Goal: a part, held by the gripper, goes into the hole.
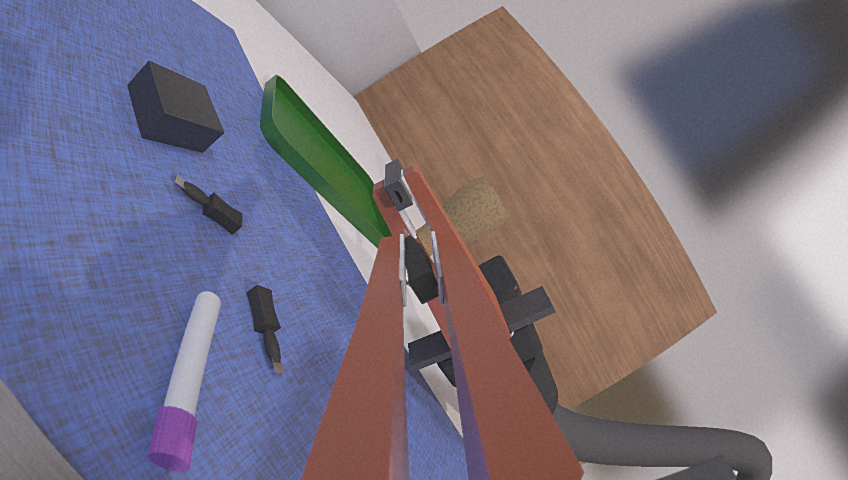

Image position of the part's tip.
(407, 234)
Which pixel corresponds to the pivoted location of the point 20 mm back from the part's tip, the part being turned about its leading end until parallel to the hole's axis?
(410, 260)
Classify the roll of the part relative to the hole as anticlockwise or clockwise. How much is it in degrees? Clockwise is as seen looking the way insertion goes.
0°
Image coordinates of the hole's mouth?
(398, 196)
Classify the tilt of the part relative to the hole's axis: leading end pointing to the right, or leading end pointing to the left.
left
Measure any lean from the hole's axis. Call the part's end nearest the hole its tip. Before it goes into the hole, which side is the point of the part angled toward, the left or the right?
It's angled toward the left.
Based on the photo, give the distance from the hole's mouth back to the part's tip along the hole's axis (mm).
22.1
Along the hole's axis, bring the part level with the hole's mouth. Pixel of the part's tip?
(405, 210)
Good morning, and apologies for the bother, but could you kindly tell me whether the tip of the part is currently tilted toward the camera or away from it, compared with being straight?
Away
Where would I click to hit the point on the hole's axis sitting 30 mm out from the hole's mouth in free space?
(401, 227)
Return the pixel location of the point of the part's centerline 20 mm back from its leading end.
(415, 257)
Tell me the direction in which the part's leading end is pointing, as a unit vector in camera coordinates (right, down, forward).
[-0.18, -0.44, 0.88]
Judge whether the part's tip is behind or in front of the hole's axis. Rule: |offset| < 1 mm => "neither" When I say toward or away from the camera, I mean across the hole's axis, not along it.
behind
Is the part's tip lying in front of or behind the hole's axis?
behind
